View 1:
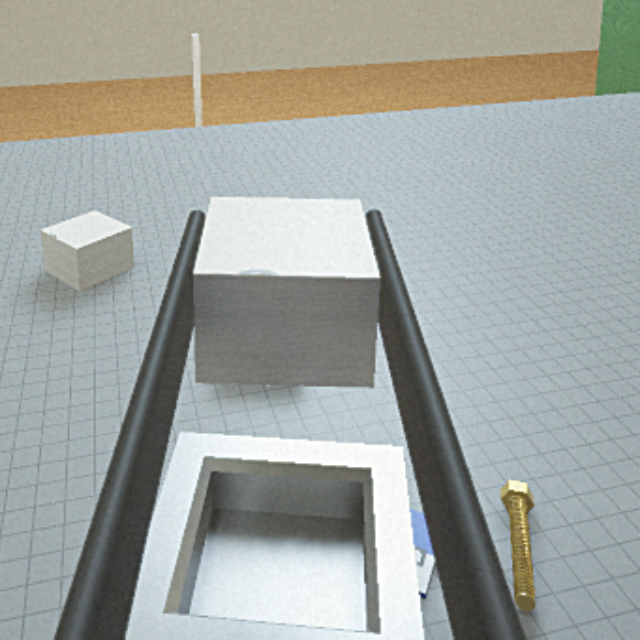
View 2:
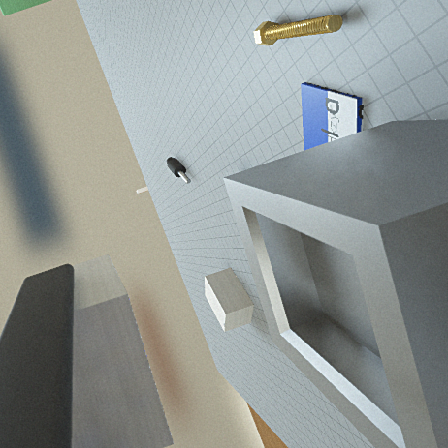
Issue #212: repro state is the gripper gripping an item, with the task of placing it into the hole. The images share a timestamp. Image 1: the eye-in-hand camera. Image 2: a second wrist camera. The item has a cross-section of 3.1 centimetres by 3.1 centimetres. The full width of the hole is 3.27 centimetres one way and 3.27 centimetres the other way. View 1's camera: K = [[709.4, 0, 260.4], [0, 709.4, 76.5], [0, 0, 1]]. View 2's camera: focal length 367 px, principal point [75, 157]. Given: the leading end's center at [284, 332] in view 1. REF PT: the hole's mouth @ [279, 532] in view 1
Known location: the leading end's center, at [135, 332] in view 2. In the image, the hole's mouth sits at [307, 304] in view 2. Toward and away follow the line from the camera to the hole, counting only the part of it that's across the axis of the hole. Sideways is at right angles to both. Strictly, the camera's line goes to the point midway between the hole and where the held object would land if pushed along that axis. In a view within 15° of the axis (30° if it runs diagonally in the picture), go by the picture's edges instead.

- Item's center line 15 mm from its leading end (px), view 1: [285, 262]
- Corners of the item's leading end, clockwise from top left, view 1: [212, 288], [356, 291], [374, 388], [195, 383]
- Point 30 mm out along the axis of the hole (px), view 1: [277, 394]
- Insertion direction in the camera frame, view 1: [0.02, 0.98, 0.21]
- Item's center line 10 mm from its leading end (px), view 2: [95, 345]
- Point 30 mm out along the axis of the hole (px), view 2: [173, 348]
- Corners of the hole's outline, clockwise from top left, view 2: [247, 214], [346, 261], [394, 436], [282, 331]
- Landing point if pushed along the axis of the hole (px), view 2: [280, 283]
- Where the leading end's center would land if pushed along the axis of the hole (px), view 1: [285, 493]
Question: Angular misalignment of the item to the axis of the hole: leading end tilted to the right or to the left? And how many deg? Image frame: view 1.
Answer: Left, 1°
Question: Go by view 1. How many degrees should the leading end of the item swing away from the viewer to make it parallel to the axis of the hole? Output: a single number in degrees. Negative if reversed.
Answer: -2
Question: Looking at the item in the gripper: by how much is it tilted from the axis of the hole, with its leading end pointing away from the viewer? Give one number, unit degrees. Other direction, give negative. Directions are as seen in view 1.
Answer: 2
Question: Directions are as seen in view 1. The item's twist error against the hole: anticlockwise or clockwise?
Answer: The twist error is anticlockwise.
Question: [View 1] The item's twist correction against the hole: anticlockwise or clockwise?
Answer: The twist correction is clockwise.
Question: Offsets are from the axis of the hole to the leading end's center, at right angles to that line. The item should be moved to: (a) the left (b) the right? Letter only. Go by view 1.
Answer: a
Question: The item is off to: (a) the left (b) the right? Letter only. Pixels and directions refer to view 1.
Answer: b
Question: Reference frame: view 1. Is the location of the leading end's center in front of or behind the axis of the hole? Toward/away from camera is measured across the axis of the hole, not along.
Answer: Behind
